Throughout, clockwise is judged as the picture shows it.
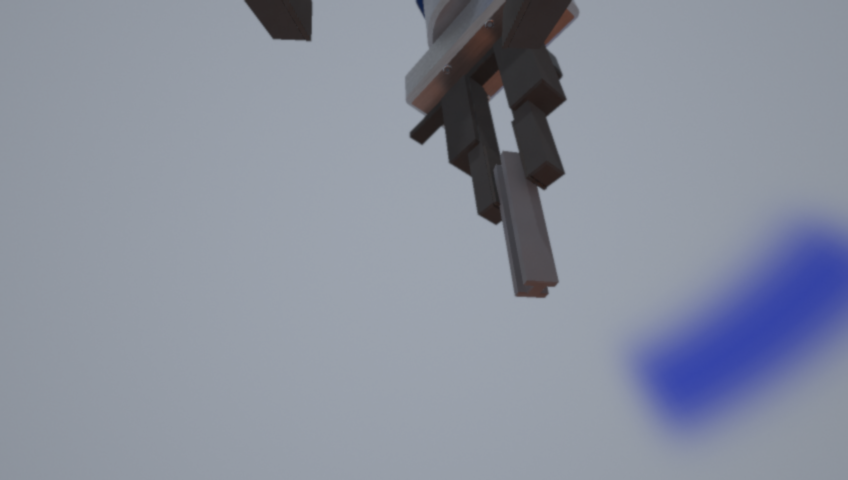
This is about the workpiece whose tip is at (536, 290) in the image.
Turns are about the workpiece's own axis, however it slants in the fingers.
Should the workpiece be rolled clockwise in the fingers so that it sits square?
Yes
